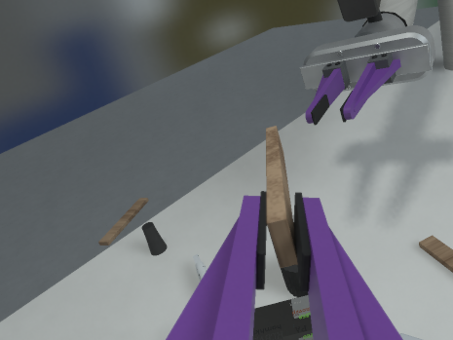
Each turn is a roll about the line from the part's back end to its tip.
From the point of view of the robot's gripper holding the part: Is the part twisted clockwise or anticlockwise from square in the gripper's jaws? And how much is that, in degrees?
16° anticlockwise
